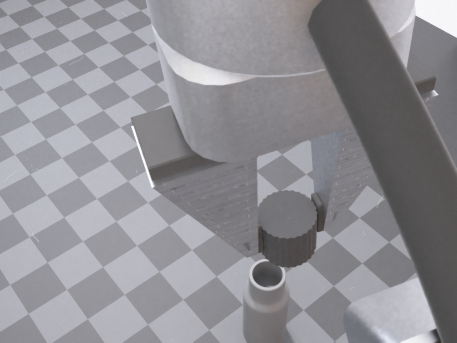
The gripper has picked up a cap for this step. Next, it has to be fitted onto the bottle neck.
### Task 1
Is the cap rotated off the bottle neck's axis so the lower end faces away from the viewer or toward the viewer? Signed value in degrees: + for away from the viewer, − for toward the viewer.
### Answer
1.8

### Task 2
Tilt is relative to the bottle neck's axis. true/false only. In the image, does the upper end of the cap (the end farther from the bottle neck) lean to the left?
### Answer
true

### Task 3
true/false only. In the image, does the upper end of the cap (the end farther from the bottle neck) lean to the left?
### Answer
true

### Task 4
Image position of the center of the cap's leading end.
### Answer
(287, 243)

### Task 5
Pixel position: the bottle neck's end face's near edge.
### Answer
(265, 290)

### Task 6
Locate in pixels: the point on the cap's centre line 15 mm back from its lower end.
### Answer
(287, 222)

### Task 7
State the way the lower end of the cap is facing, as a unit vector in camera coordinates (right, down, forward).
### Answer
[0.10, 0.65, 0.75]

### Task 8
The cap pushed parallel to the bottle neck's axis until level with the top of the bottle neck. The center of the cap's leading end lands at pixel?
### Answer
(284, 277)

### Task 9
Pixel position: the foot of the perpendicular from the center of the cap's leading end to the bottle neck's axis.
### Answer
(269, 240)
